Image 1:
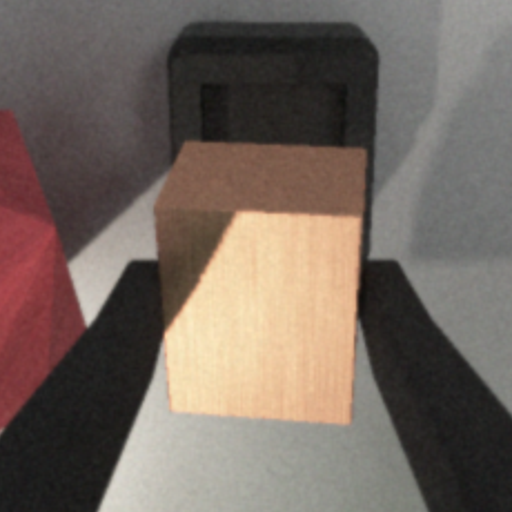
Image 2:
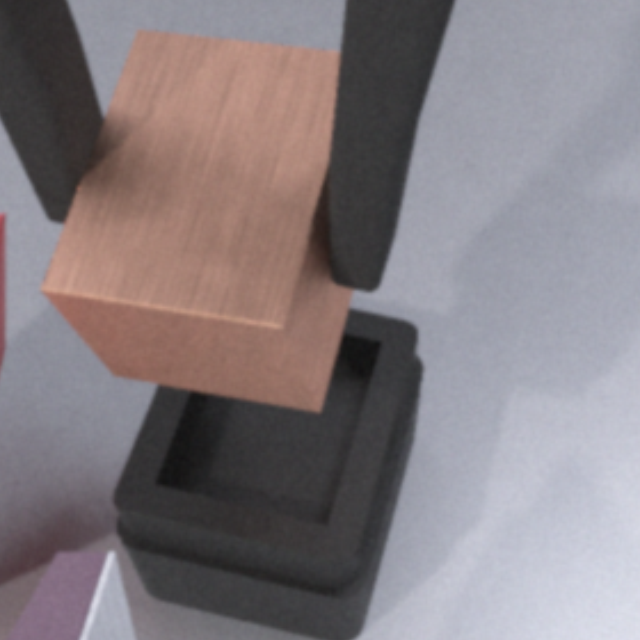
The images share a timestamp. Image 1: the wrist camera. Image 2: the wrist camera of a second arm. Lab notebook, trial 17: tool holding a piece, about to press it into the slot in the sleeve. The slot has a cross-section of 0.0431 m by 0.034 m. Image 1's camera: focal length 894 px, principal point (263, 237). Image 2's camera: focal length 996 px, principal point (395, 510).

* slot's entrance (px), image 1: (273, 173)
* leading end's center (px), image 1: (275, 244)
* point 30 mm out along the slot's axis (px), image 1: (274, 213)
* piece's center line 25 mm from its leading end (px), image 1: (259, 317)
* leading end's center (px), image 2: (253, 273)
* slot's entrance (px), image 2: (273, 410)
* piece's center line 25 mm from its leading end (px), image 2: (207, 173)
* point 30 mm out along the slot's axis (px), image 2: (262, 319)
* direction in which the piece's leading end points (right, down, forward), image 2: [0.11, 0.31, 0.94]
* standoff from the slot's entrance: 4.4 cm
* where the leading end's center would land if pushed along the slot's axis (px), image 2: (270, 416)
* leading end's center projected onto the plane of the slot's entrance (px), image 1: (273, 179)
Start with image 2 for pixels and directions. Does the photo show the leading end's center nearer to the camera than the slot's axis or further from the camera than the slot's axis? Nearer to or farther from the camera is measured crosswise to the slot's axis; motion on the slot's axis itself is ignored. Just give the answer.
nearer
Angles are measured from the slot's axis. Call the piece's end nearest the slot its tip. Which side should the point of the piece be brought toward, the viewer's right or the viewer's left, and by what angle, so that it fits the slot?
The viewer's left, 10°
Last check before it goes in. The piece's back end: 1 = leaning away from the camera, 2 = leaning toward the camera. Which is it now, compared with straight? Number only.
2
